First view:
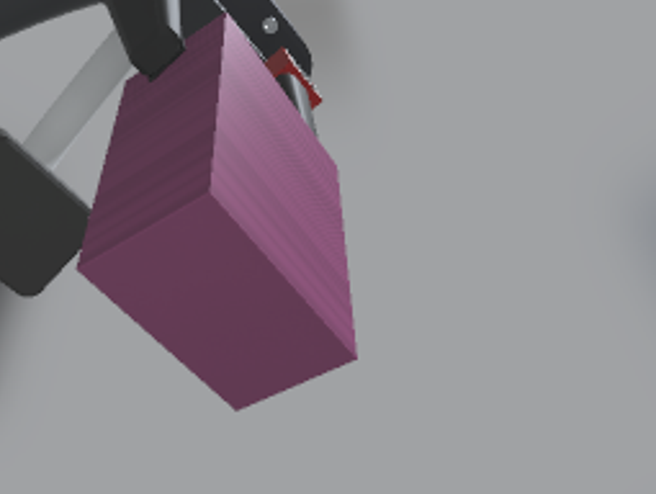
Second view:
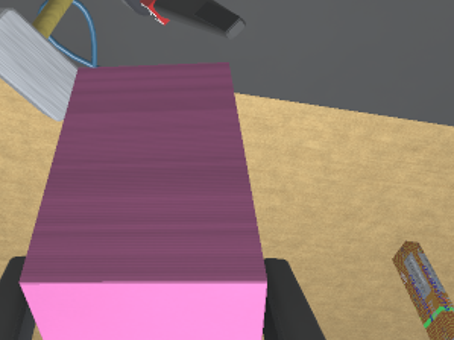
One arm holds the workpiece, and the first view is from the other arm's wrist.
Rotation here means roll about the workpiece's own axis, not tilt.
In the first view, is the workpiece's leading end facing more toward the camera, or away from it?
toward

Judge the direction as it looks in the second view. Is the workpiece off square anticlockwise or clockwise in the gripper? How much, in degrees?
anticlockwise, 5°
